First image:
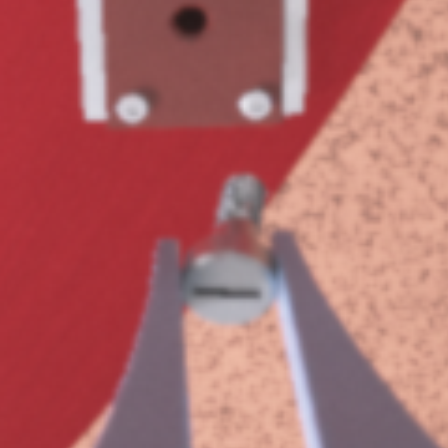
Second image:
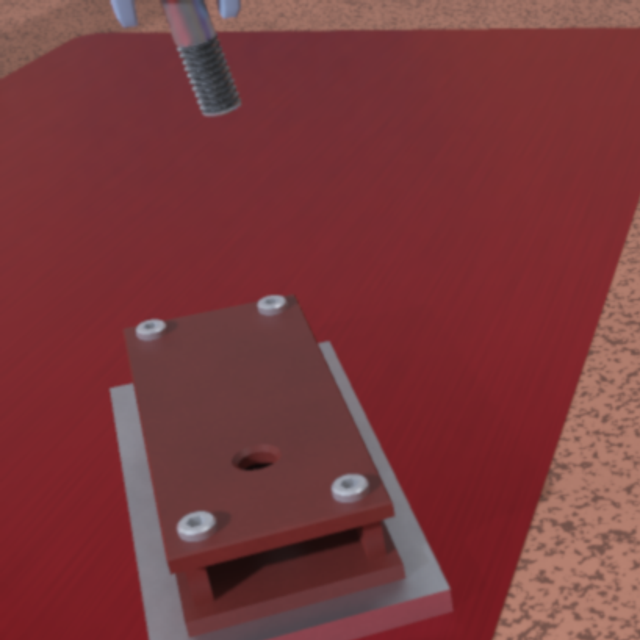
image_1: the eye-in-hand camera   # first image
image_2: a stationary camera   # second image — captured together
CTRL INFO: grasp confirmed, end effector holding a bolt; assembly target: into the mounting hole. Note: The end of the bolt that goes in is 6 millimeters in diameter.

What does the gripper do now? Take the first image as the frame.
Tilt the bolt's tail end 8.4 degrees to the right, pivoting on its leading end. Move the bolt 6.5 mm to the left and 1.2 mm toward the viewer. Then guide it straight in.
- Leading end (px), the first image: (244, 191)
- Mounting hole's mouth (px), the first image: (191, 22)
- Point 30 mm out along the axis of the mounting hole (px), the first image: (193, 93)
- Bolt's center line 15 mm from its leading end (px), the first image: (233, 256)
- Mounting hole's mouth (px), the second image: (256, 457)
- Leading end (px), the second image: (222, 109)
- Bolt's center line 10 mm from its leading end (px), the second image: (197, 41)
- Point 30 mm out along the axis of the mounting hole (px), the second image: (218, 295)
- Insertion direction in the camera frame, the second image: [0.05, 0.84, 0.55]
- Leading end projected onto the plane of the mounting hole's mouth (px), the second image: (295, 450)
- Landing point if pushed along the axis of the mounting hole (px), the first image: (226, 25)
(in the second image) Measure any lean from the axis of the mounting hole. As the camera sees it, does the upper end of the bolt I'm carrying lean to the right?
No
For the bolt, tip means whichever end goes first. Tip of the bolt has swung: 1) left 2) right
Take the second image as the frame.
2
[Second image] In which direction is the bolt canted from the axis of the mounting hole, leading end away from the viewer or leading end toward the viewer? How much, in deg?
0.7 degrees away
